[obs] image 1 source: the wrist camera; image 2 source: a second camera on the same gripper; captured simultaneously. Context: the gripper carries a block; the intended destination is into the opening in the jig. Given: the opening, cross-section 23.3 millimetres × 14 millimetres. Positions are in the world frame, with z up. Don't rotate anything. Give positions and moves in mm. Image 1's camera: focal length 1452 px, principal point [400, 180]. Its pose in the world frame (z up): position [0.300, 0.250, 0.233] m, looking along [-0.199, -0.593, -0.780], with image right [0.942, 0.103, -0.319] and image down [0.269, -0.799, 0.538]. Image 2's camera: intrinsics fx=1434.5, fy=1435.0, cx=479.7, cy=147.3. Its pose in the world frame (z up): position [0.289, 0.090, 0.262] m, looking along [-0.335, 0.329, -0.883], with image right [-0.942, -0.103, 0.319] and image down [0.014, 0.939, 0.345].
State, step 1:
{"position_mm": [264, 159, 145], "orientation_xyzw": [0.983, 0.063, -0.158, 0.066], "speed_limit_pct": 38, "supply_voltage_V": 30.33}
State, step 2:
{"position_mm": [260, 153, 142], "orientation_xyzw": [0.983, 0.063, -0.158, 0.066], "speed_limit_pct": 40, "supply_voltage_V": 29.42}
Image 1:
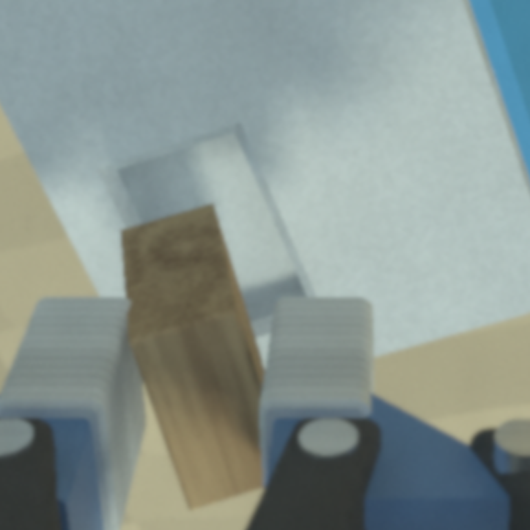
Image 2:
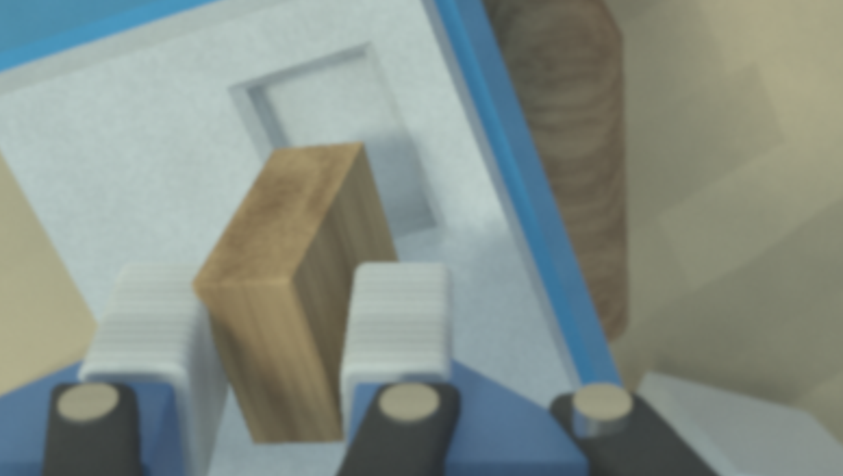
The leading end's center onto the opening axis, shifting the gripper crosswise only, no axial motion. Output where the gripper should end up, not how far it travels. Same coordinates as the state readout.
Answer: [261, 153, 142]
